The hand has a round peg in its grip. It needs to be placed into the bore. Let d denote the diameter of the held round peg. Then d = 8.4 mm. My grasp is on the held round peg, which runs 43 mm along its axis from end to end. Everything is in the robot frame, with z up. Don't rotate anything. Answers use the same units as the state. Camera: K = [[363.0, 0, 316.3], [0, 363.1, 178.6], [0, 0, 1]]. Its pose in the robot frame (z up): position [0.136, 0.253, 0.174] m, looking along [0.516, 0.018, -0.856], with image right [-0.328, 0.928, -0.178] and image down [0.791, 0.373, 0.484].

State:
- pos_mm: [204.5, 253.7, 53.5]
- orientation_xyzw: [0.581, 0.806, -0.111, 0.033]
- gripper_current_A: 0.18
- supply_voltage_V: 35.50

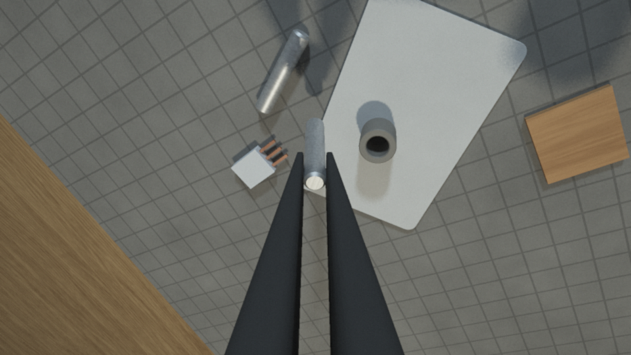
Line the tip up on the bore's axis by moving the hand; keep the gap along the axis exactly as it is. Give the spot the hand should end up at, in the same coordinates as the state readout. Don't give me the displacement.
[203.9, 284.3, 53.5]
